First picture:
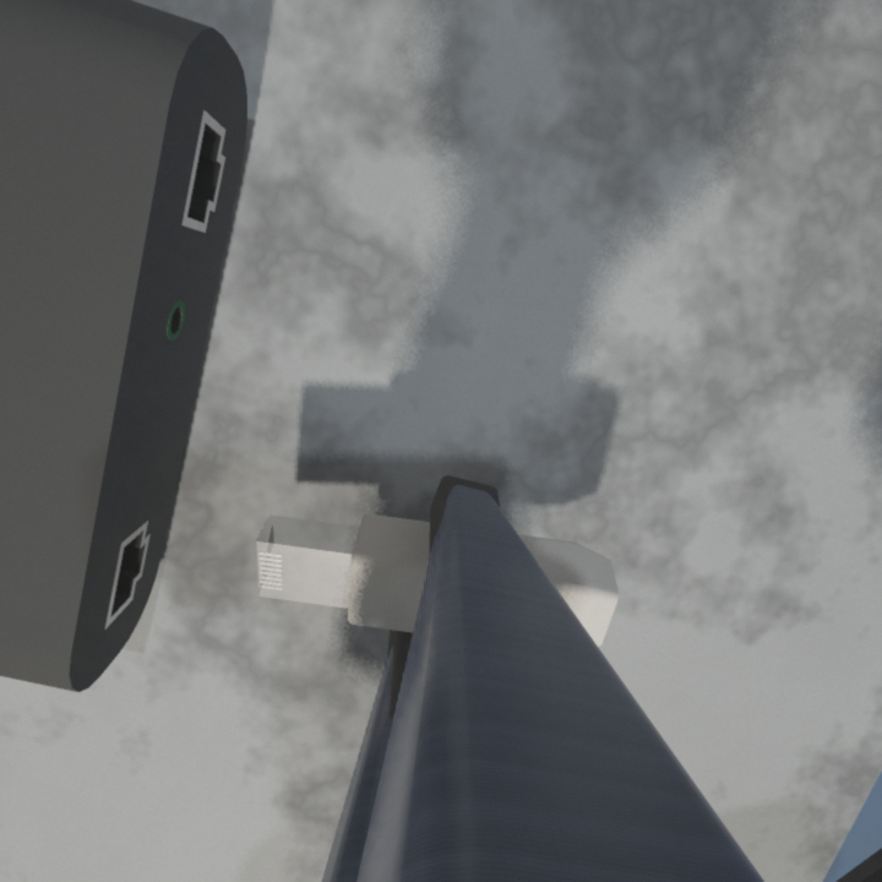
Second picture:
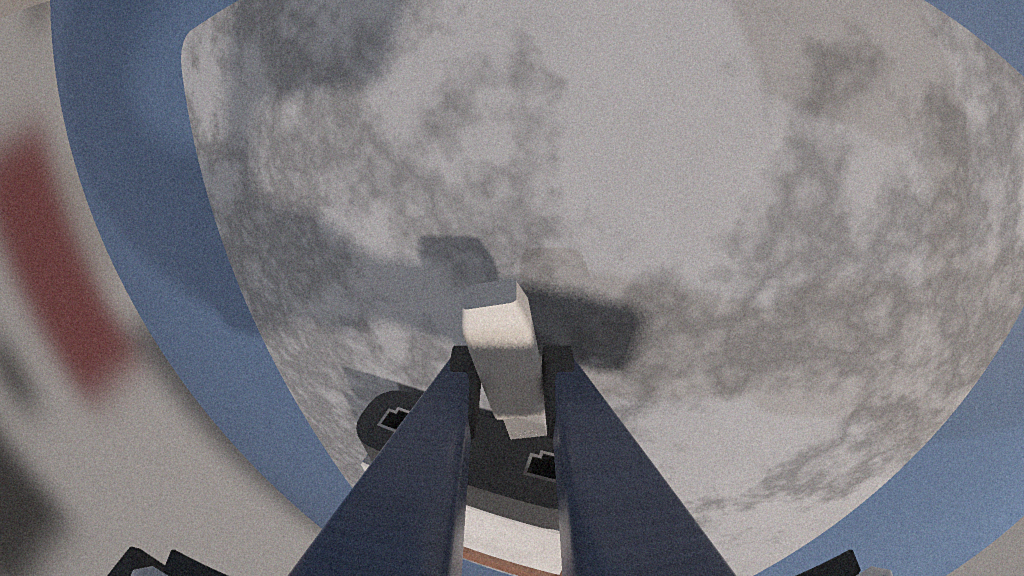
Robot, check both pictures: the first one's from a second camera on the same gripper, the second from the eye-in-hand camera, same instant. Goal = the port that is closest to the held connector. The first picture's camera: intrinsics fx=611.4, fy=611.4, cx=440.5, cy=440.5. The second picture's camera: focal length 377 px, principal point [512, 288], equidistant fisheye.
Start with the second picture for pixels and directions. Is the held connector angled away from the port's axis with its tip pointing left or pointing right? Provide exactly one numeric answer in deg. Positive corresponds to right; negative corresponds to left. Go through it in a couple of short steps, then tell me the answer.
Tip at [528, 429]
50 mm back along its center line: [495, 312]
If it were straight, that would be at [531, 304]
The difference has a component of 35.9 px left
At about 4.33 px/mm, that's 35.9 / 4.33 = 8.3 mm
Its rear end leans asin(8.3 / 50) = 10° that way, so its tip points right
Answer: 10
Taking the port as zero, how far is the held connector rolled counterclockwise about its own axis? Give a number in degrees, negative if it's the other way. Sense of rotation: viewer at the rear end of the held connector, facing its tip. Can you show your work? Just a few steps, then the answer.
Across its tip, its midline runs from [510, 431] to [546, 427]
Matched to the port, that would run from [511, 426] to [545, 432]
So it's rolled about 19° counterclockwise
Answer: 19
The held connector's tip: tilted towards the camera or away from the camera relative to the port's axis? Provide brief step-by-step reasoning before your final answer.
If it were straight, the held connector would be seen about 35° from end-on
It's seen about 33° from end-on
Its rear end leans 35 - 33 = 2° towards the camera, so its tip points away from the camera
Answer: Away
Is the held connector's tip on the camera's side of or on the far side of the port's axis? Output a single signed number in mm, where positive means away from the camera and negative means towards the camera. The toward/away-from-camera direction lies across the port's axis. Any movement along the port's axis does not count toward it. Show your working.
The second picture: tip at [528, 429], port at [546, 468]
The first picture: tip at [263, 555], port at [127, 573]
Let g be the gap along the axis, d the offset away from the second picture's camera, and s the offset to the right in the second picture
s ≈ -6.8 mm
In the second picture it looks 12.1 mm out along the axis: 0.48 g + 0.88 d + 0.04 s = 12.1
In the first picture it looks 18.2 mm out along the axis: 0.96 g + 0.21 d + 0.19 s = 18.2
Solving: g = 19.6 mm, d = 3.4 mm
Answer: 3.4
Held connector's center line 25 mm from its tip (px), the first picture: [417, 576]
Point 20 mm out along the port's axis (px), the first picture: [253, 602]
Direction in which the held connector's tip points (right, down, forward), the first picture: [-0.99, -0.13, 0.01]
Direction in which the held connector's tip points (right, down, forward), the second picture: [0.18, 0.79, 0.58]
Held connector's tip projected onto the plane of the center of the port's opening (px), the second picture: [527, 459]
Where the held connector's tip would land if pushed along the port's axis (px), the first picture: [140, 525]
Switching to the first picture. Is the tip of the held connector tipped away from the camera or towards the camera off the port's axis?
Away
